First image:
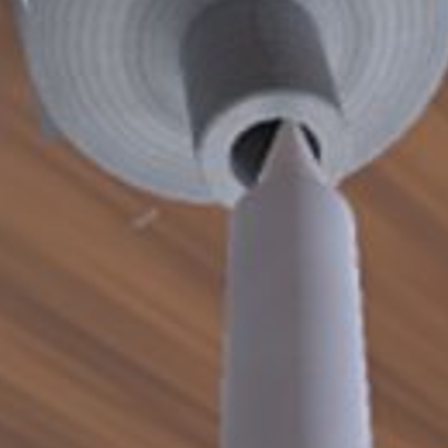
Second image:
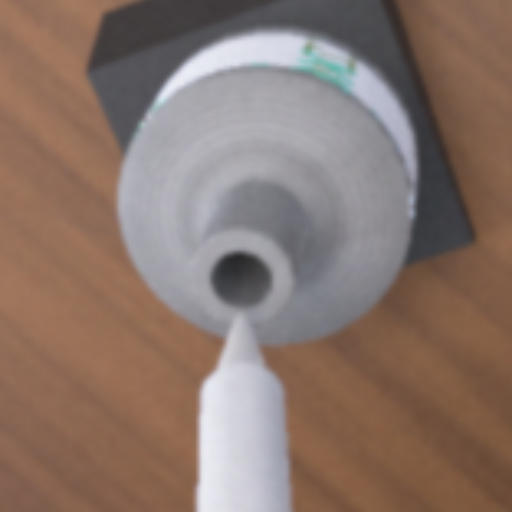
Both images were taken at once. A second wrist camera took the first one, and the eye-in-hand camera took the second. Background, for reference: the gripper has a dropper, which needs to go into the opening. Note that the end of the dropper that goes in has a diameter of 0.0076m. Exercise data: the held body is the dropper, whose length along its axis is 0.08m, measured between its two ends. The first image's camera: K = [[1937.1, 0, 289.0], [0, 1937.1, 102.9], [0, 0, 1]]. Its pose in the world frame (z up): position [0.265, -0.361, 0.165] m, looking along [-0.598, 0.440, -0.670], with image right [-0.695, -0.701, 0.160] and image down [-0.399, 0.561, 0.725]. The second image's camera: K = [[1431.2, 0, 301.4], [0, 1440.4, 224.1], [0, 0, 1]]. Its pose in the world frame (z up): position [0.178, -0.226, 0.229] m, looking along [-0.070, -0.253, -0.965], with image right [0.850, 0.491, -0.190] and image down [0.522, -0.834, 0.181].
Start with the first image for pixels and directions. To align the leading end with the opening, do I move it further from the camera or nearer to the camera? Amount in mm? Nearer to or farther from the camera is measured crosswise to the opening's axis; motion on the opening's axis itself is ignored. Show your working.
The first image: leading end at [289, 126], opening at [274, 156]
The second image: leading end at [241, 319], opening at [241, 280]
Let g be the gap along the axis, d the offset away from the first image's camera, and s the offset to the right in the first image
s ≈ 1.9 mm
In the first image it looks -2.2 mm out along the axis: 0.58 g + 0.81 d - 0.01 s = -2.2
In the second image it looks 4.8 mm out along the axis: 0.46 g - 0.65 d + 0.61 s = 4.8
Solving: g = 2.0 mm, d = -4.2 mm
Final answer: further, 4.2 mm
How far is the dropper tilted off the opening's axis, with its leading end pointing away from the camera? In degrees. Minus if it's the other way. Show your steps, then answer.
If it were straight, the dropper would be seen about 35° from end-on
It's seen about 27° from end-on
Its back end leans 35 - 27 = 8° nearer to the camera, so its leading end points further from the camera
Final answer: 8
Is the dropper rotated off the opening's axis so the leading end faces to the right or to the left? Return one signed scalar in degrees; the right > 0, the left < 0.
6
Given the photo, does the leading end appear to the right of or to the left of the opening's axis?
right
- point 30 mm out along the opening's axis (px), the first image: [326, 384]
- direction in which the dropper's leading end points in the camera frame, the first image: [-0.01, -0.45, 0.89]
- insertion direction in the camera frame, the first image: [-0.14, -0.55, 0.83]
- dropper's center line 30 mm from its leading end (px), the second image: [244, 464]
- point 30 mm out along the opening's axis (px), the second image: [202, 399]
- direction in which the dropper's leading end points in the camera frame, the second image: [-0.05, -0.47, 0.88]
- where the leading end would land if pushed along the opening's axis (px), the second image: [243, 312]
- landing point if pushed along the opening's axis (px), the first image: [286, 113]
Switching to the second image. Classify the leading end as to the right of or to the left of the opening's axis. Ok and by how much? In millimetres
right, 1.5 mm
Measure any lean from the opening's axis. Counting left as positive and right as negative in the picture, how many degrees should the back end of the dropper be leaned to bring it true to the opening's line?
10°
